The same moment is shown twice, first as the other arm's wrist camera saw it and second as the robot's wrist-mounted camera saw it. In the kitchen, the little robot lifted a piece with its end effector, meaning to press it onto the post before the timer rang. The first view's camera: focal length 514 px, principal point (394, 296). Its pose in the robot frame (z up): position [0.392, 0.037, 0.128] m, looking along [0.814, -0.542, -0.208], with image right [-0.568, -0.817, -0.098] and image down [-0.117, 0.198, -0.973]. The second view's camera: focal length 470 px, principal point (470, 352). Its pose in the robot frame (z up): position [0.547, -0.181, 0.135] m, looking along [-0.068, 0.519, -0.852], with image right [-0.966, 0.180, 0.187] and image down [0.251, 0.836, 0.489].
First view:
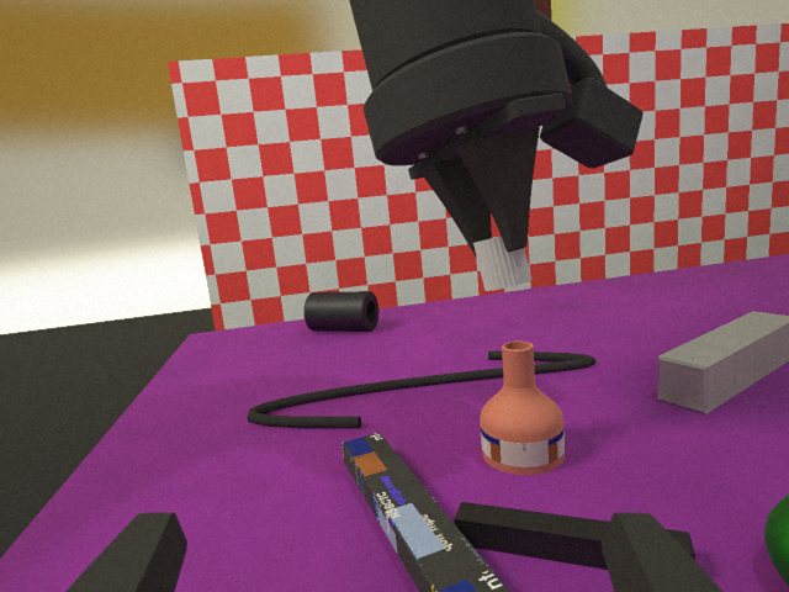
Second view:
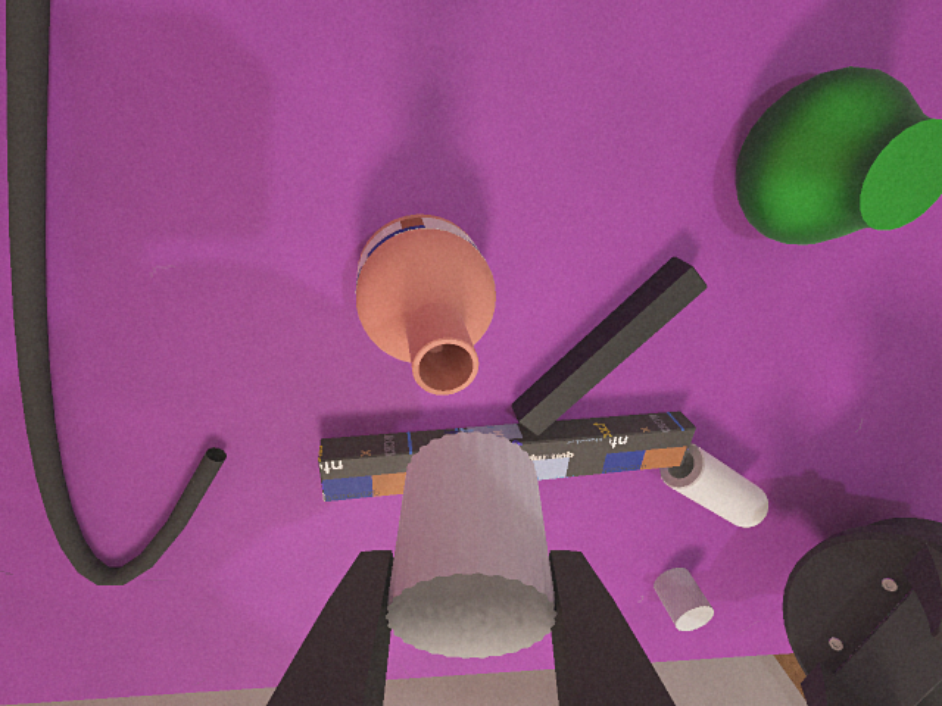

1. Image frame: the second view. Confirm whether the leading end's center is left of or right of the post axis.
left

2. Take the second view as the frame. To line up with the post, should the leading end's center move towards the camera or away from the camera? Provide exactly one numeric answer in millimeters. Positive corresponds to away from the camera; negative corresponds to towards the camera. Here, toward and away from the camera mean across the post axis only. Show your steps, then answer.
The second view: leading end at (471, 478), post at (446, 367)
The first view: leading end at (508, 284), post at (517, 345)
Let g be the gap along the axis, d the offset away from the second view's camera, and s the offset to the right in the second view
s ≈ -0.8 mm
In the second view it looks 17.8 mm out along the axis: 0.53 g + 0.84 d + 0.01 s = 17.8
In the first view it looks 26.5 mm out along the axis: 0.95 g - 0.23 d - 0.21 s = 26.5
Solving: g = 28.5 mm, d = 3.2 mm
So: -3.2

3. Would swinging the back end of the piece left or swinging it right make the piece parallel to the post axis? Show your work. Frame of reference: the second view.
Leading end at (471, 478)
20 mm back along its center line: (471, 607)
If it were straight, that would be at (502, 596)
The difference has a component of 33.0 px left
At about 8.27 px/mm, that's 33.0 / 8.27 = 4.0 mm
Its back end leans asin(4.0 / 20) = 12° that way, so its leading end points right
So: right
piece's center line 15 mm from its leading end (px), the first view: (500, 251)
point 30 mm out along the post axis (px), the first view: (514, 280)
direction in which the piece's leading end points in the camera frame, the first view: [0.25, 0.97, 0.07]
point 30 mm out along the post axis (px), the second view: (474, 470)
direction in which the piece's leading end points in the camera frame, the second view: [0.00, -0.57, 0.82]
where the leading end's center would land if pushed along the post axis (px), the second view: (445, 380)
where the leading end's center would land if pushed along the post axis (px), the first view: (511, 347)
